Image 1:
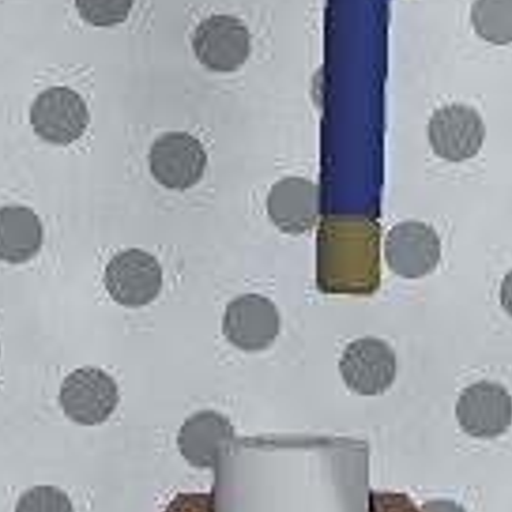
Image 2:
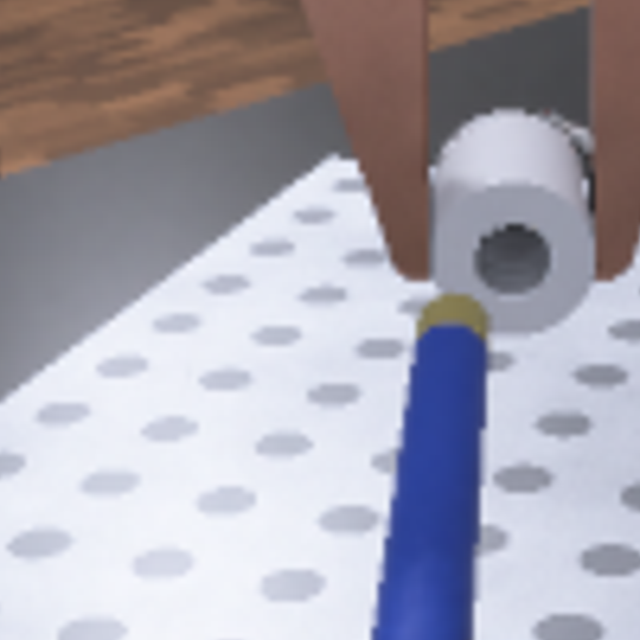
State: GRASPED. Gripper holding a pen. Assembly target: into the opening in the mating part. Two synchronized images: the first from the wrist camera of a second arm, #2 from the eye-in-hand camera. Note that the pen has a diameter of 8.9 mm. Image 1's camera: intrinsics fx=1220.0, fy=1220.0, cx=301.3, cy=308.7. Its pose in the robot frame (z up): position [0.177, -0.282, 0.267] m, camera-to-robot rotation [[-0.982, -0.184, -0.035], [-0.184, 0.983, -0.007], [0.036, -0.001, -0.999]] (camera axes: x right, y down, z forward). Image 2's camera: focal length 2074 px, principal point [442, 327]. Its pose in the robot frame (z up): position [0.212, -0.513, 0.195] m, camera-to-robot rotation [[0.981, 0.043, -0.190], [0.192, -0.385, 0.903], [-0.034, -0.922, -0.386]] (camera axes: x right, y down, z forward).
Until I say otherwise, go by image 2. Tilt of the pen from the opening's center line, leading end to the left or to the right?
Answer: Right
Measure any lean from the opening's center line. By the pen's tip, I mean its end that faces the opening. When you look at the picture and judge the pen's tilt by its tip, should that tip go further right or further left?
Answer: The tip should go further left.
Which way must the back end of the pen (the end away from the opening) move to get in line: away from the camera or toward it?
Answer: Away from the camera
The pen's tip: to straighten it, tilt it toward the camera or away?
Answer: Toward, by 1.8°.
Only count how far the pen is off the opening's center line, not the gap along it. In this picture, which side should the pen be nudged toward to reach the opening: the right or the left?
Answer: It should be nudged toward the right.
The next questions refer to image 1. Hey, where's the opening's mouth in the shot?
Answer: [291, 441]
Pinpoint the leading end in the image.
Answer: [347, 294]
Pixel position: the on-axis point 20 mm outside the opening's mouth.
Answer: [291, 296]
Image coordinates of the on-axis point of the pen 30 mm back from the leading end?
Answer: [354, 76]
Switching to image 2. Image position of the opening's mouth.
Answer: [513, 260]
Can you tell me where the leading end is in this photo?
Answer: [454, 324]
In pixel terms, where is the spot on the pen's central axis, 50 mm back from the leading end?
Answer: [435, 510]
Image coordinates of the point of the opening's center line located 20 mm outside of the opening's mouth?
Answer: [517, 321]
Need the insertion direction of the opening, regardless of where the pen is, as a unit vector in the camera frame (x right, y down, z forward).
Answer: [0.01, -0.40, 0.92]
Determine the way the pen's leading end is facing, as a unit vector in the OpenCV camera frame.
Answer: [0.04, -0.37, 0.93]
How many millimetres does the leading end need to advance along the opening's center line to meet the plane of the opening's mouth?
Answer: 20.3 mm
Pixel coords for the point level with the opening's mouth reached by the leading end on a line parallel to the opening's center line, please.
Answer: [454, 262]
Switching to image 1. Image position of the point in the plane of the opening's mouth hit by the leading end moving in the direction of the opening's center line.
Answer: [347, 441]
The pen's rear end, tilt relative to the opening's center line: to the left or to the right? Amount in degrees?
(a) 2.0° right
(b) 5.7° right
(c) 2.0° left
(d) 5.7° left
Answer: a
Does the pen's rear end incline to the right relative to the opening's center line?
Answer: Yes
